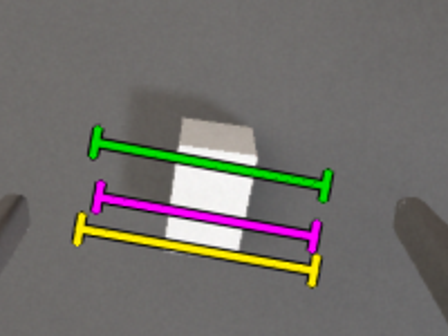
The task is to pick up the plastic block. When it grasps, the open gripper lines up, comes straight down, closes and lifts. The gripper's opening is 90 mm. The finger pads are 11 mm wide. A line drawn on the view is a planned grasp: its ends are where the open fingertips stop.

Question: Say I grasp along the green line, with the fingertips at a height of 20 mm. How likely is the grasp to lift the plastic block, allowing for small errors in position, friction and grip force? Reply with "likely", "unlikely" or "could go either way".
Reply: likely
